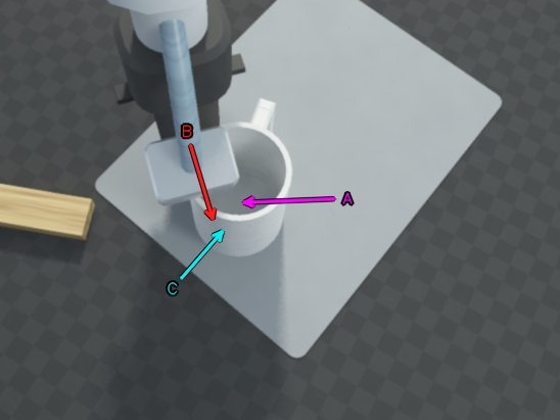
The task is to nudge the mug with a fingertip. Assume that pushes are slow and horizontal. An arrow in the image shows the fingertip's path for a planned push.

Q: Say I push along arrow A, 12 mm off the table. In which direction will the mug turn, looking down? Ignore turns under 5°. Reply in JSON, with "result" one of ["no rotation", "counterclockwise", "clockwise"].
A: {"result": "no rotation"}
